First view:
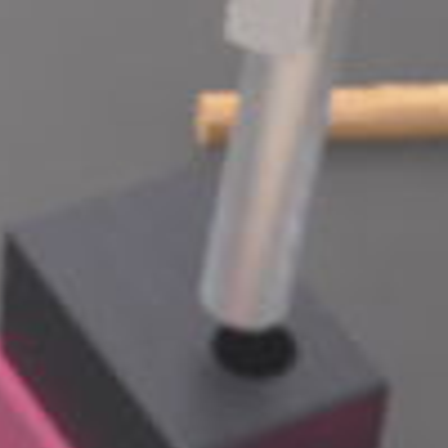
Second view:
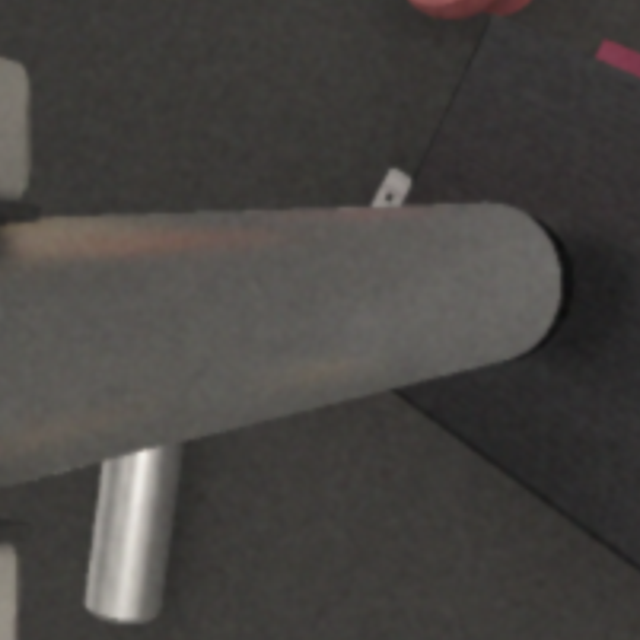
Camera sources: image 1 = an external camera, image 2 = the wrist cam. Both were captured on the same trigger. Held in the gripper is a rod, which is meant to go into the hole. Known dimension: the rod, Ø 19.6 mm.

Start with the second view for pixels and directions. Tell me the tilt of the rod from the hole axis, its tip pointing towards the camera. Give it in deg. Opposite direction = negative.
-2
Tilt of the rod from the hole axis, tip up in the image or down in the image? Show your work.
Tip at (495, 281)
50 mm back along its center line: (227, 319)
If it were straight, that would be at (222, 237)
The difference has a component of 80.6 px down in the image
At about 10.96 px/mm, that's 80.6 / 10.96 = 7.4 mm
Its tail end leans asin(7.4 / 50) = 9° that way, so its tip points up in the image
Final answer: up
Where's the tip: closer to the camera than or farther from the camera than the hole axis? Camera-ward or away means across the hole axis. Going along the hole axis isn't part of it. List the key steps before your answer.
The second view: tip at (495, 281), hole at (505, 287)
The first view: tip at (242, 308), hole at (254, 348)
Let g be the gap along the axis, d the offset away from the second view's camera, and s the offset downward in the second view
s ≈ -0.5 mm
In the second view it looks 1.3 mm out along the axis: 0.49 g + 0.87 d = 1.3
In the first view it looks 8.4 mm out along the axis: 0.72 g - 0.38 d + 0.58 s = 8.4
Solving: g = 9.9 mm, d = -4.1 mm
Final answer: closer
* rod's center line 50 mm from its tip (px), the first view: (280, 119)
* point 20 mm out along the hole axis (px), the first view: (263, 282)
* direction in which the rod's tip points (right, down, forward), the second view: [0.63, -0.14, 0.76]
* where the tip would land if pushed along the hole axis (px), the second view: (533, 287)
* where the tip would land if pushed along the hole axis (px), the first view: (238, 340)
